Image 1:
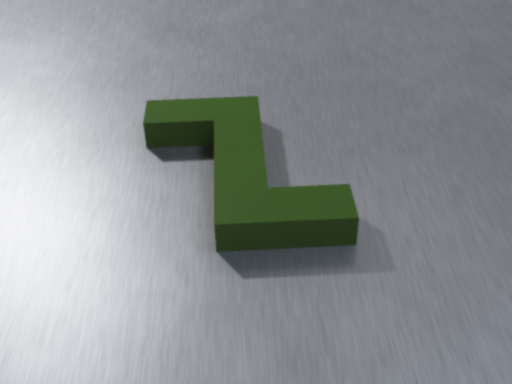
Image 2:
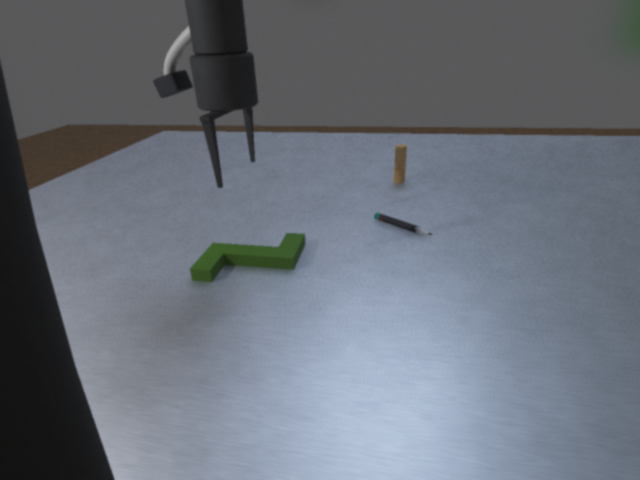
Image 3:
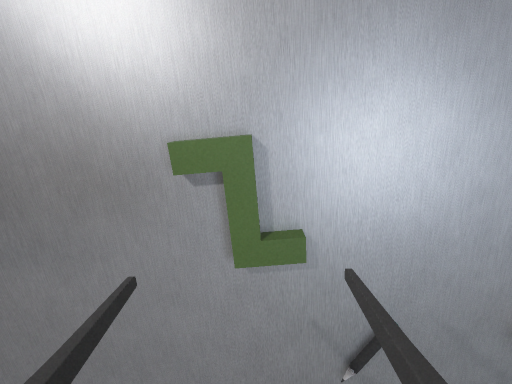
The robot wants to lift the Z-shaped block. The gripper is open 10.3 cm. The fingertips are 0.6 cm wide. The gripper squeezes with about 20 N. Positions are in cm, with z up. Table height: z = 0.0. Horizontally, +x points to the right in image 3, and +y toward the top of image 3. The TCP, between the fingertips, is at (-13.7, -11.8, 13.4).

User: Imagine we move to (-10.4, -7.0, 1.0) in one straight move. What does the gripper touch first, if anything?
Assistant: The Z-shaped block
